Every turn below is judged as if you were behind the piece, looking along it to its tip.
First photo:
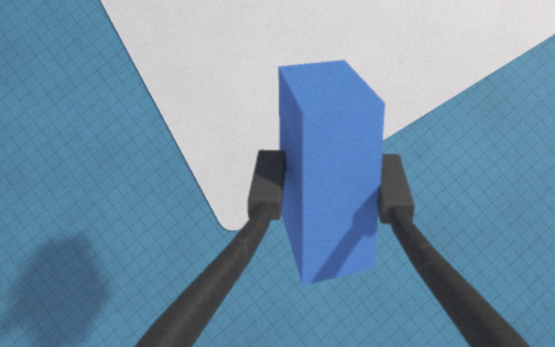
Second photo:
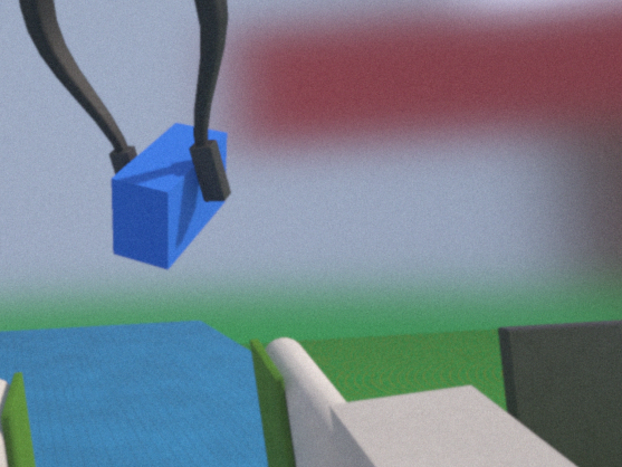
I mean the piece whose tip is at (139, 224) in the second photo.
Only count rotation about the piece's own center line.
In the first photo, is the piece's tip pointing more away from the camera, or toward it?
Away

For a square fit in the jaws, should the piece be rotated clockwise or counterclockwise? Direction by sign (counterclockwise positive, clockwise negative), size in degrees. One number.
-16
